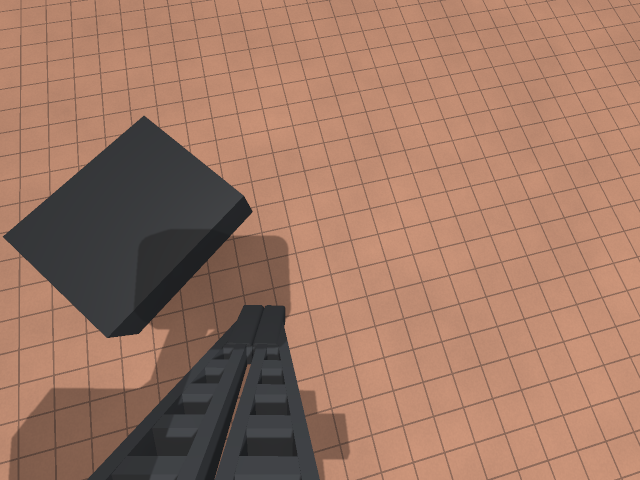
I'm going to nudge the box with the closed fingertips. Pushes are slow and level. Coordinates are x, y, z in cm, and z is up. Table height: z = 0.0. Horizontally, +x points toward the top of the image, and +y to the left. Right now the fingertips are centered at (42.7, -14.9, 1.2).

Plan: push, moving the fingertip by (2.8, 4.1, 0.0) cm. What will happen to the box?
It slides along with almost no turn.

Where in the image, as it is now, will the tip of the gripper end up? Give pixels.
(172, 245)

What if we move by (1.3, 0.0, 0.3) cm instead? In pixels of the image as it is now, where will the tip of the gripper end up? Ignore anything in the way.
(264, 281)
